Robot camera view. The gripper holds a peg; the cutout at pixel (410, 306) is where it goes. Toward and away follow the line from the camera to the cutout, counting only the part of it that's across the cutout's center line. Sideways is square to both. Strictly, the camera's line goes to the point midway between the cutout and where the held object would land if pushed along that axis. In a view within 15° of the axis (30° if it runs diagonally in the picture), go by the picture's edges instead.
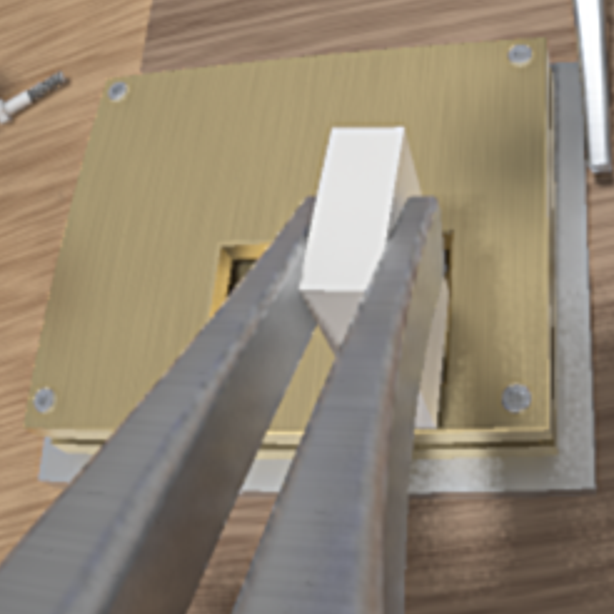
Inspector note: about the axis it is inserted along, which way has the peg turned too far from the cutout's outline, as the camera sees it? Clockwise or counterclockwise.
clockwise

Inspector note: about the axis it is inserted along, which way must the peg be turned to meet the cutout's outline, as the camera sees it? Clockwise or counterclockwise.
counterclockwise

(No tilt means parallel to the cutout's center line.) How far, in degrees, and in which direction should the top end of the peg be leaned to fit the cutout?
5° to the left

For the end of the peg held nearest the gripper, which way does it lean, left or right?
right

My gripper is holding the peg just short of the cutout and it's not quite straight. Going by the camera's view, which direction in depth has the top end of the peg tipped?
Away from the camera

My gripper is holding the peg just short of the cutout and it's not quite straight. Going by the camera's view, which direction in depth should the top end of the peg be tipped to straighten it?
Toward the camera

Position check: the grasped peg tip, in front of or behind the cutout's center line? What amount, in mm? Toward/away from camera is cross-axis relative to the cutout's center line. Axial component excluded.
in front, 11 mm

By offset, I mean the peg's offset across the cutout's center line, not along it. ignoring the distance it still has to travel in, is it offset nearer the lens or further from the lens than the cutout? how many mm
nearer the lens, 11 mm
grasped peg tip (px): (412, 357)
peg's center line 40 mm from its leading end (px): (362, 229)
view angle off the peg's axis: 28°
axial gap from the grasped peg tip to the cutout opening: 5 mm
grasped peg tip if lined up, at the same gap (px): (404, 295)
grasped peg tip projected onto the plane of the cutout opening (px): (418, 367)
